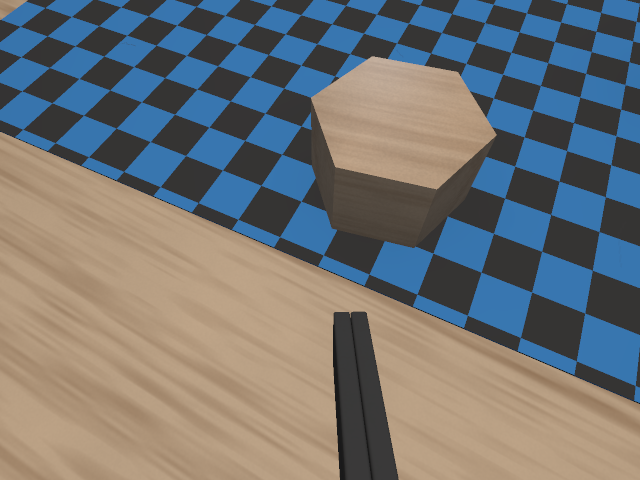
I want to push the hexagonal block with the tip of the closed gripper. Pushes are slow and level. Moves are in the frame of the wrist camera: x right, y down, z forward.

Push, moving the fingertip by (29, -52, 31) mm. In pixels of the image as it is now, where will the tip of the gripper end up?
(420, 176)

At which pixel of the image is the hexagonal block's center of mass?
(393, 152)

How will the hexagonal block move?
It slides, and turns counterclockwise by about 30° (seen from above).

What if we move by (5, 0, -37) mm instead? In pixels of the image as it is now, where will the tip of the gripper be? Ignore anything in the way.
(382, 371)

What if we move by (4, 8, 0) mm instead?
(362, 361)
